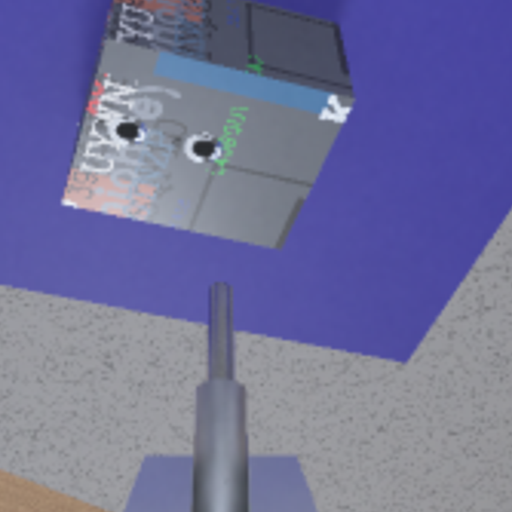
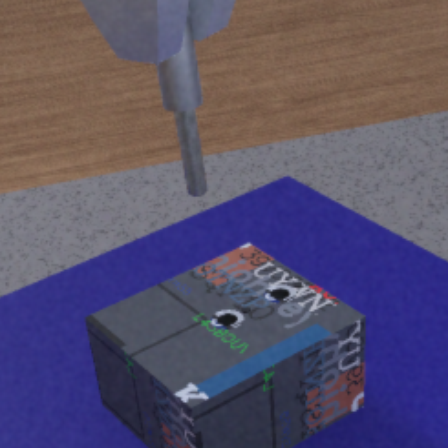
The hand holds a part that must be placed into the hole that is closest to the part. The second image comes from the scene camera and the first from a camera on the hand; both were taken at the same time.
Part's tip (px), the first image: (220, 287)
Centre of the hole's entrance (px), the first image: (203, 148)
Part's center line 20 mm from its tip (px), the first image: (220, 405)
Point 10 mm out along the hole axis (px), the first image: (202, 185)
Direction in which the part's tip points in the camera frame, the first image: [0.00, -0.63, 0.78]
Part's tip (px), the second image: (198, 193)
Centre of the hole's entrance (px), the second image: (227, 319)
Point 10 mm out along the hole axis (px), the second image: (223, 280)
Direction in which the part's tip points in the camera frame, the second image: [0.12, 0.78, 0.61]
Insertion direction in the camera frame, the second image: [0.06, 0.76, 0.65]
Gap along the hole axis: 31 mm
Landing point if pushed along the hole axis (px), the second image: (211, 324)
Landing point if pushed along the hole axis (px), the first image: (220, 155)
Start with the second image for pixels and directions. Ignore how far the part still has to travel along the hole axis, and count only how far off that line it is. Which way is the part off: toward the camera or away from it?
Toward the camera, 1 mm.
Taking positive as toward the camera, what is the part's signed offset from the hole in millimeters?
+1 mm
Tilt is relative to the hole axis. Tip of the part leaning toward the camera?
Yes
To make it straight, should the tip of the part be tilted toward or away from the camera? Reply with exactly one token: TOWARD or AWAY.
AWAY
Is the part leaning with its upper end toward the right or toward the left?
Its upper end is leaning toward the left.
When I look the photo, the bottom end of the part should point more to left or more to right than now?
left
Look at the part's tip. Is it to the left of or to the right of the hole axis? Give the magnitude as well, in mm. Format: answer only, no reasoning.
4 mm left
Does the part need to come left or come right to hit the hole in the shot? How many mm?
Right, 4 mm
